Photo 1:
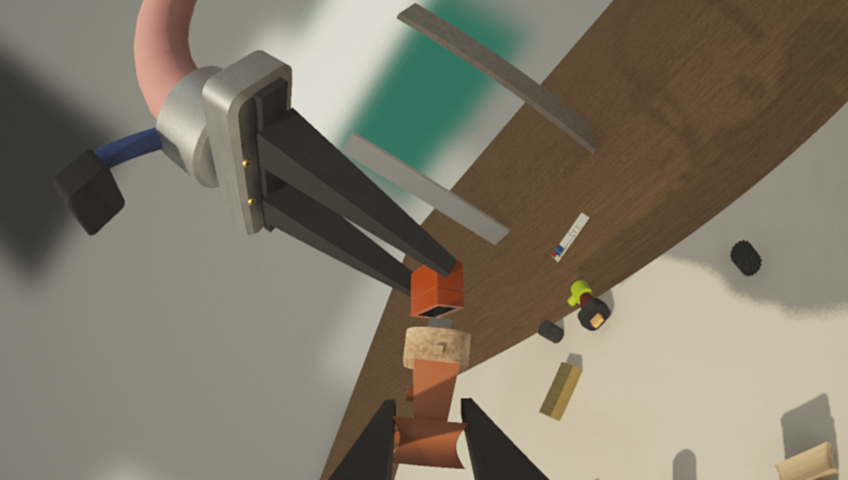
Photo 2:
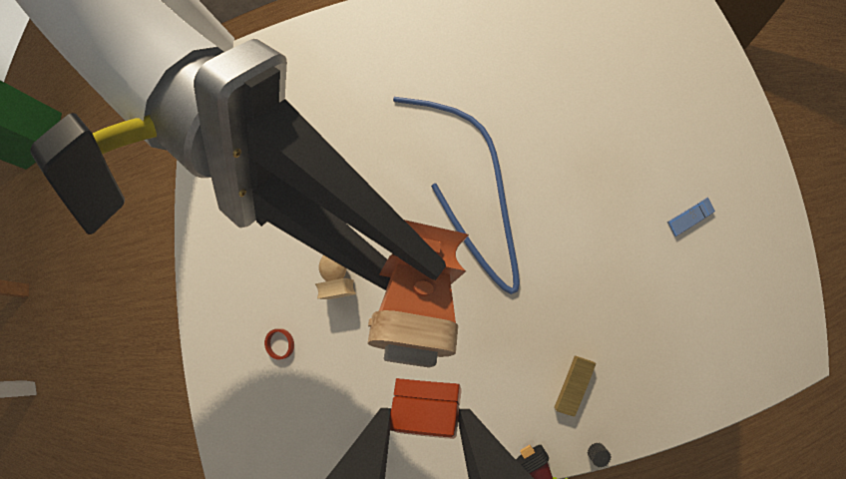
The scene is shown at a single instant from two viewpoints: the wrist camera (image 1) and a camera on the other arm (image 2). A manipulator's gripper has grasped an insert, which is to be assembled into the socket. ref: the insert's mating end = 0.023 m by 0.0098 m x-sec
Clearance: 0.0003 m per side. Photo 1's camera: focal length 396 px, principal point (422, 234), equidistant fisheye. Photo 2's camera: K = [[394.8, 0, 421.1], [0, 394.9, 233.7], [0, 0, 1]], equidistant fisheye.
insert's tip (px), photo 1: (438, 323)
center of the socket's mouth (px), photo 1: (436, 312)
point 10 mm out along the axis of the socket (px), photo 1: (436, 331)
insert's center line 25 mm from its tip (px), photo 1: (433, 376)
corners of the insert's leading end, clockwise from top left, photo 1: (429, 316), (450, 318), (446, 329), (427, 328)
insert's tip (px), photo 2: (409, 363)
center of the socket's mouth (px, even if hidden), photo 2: (429, 384)
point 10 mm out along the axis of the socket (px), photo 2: (431, 363)
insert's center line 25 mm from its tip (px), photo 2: (415, 312)
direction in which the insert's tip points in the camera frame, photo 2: [-0.11, 0.90, -0.43]
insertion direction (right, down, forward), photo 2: [-0.12, 0.84, -0.52]
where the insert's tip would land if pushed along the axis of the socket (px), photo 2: (407, 380)
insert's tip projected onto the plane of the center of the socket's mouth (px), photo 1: (438, 306)
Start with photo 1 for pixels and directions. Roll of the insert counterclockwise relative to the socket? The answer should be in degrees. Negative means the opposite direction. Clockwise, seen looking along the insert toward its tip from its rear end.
25
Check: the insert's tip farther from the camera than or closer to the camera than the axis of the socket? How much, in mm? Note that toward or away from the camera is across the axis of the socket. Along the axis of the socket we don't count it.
10.4 mm closer
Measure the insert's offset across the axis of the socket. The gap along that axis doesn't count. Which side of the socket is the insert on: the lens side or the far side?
the lens side
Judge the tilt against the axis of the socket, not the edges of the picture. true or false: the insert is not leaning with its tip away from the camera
false
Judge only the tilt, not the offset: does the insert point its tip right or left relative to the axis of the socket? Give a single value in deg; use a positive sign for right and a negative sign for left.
6
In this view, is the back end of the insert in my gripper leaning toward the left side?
Yes
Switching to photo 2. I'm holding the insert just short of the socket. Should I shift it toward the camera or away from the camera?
I should shift it away from the camera.
